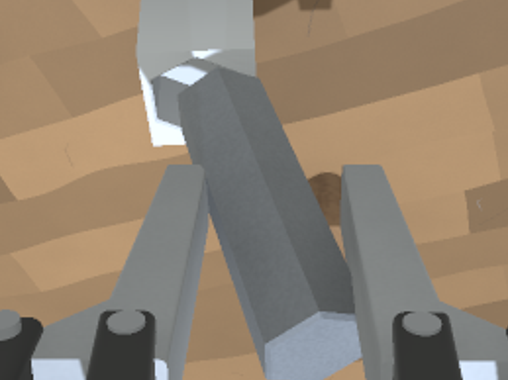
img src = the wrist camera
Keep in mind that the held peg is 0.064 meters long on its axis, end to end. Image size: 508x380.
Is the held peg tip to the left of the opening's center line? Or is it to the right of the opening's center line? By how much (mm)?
4 mm right

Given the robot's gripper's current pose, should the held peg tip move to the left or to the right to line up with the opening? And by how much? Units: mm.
4 mm left

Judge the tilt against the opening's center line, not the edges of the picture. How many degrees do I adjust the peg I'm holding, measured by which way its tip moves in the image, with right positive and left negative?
14°

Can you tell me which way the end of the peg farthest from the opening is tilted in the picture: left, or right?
Right

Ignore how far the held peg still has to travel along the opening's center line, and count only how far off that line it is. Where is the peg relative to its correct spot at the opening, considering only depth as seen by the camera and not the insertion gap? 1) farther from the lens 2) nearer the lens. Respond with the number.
2

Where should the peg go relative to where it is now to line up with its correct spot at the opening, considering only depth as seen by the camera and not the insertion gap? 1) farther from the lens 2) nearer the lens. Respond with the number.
1

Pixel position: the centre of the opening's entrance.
[201, 99]

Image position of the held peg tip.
[219, 102]

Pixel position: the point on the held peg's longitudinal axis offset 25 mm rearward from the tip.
[251, 184]

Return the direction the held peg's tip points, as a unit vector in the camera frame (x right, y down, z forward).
[-0.28, -0.69, 0.67]

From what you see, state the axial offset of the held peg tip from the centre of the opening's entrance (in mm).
5

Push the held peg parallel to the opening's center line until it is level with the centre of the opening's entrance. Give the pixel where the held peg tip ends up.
[219, 87]

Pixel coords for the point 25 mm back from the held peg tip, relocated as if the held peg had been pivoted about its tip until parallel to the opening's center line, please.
[219, 194]
